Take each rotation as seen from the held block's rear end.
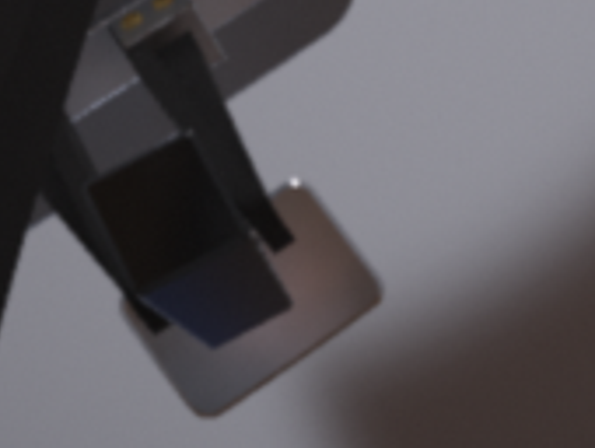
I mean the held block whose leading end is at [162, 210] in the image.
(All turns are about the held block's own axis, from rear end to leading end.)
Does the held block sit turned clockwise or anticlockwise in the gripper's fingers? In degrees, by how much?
Anticlockwise, 6°
